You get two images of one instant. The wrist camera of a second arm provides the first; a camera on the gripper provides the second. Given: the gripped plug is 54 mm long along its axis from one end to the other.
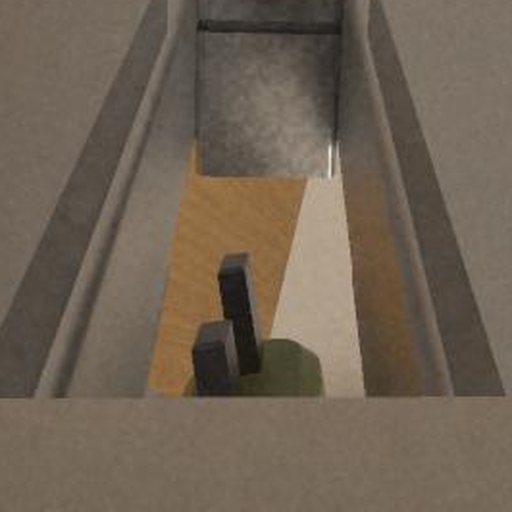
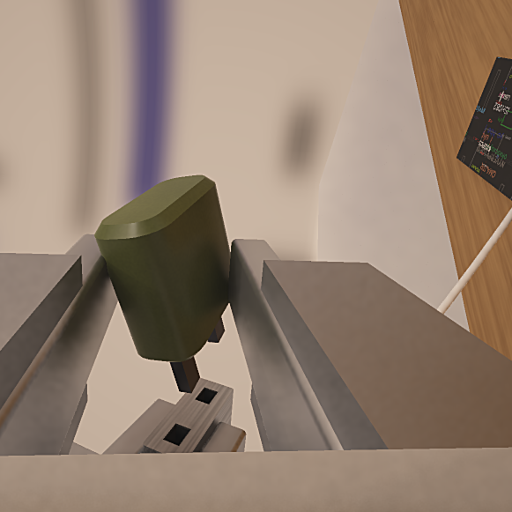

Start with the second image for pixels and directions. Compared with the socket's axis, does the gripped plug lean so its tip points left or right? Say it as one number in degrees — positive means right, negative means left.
15

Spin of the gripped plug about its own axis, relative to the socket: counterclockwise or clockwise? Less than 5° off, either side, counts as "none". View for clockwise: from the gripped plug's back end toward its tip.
none

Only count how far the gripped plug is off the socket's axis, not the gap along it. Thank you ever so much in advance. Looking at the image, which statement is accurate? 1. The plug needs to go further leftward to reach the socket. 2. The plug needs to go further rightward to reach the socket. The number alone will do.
1

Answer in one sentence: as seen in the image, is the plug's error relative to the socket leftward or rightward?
Its error is rightward.

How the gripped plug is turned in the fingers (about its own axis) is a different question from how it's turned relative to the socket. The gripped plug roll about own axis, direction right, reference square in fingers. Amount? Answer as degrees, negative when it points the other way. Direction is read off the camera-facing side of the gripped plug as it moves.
-26

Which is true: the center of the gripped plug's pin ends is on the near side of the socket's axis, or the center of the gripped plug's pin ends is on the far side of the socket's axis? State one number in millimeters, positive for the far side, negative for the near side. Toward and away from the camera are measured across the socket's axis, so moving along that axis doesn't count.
-6.2

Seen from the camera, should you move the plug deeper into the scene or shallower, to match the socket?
Deeper

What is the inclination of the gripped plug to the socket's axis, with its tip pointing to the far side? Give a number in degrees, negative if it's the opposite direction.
8

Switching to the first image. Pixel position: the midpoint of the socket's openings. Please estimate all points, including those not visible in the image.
(268, 101)

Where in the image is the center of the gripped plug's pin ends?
(223, 292)

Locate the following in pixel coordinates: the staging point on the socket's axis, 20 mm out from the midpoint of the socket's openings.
(264, 237)

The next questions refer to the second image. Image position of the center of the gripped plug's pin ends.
(204, 359)

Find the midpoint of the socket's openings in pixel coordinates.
(193, 413)

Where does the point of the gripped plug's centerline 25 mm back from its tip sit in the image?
(185, 292)

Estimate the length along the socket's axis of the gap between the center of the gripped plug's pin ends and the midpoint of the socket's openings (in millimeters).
25.4 mm

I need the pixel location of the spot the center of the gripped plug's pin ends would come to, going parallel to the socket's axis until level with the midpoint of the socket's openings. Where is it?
(200, 426)

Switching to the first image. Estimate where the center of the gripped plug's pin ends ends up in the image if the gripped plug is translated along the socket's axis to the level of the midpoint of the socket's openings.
(226, 115)

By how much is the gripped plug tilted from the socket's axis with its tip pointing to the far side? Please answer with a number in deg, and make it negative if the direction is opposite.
14
